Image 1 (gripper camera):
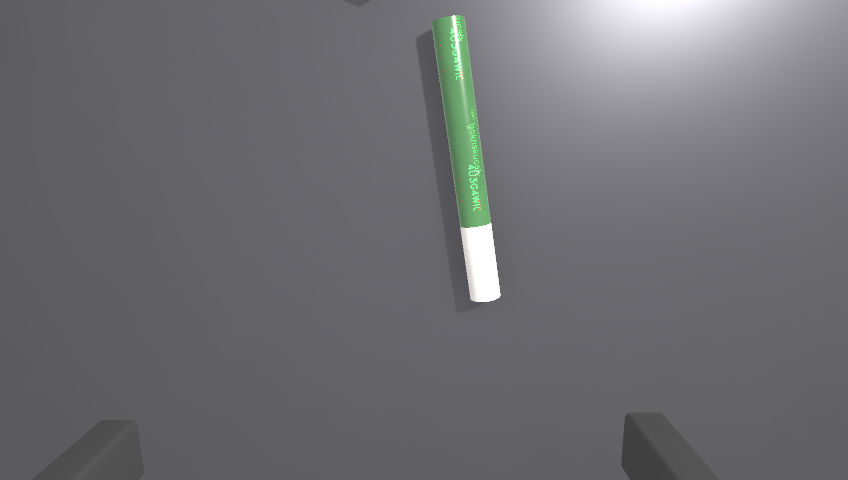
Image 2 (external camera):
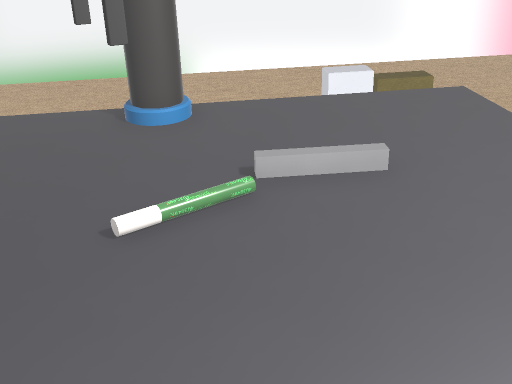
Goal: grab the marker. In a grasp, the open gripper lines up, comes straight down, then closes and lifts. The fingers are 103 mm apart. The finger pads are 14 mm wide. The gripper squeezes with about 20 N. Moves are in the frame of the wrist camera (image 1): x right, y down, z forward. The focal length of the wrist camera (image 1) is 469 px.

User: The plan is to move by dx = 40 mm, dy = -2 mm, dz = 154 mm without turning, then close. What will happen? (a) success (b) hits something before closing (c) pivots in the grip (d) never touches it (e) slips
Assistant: d
